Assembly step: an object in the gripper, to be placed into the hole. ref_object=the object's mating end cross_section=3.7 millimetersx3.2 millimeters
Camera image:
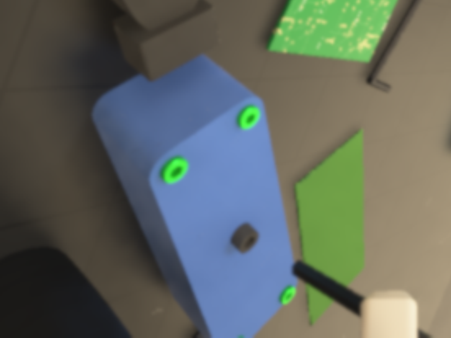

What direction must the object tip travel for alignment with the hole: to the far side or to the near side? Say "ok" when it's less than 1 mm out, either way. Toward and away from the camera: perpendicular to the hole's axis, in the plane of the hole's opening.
far side
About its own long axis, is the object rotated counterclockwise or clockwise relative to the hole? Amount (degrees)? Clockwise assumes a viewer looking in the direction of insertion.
Can't tell exactly from this view: somewhere between 35° clockwise and 6° counterclockwise. I'd look again from closer, or from another side.
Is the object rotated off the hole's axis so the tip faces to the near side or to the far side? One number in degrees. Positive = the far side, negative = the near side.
26
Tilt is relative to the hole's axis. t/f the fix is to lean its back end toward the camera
false
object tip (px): (297,267)
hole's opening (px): (249,242)
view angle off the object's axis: 40°
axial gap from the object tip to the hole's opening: 0.030 m
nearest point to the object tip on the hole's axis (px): (319,315)
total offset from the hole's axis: 0.030 m
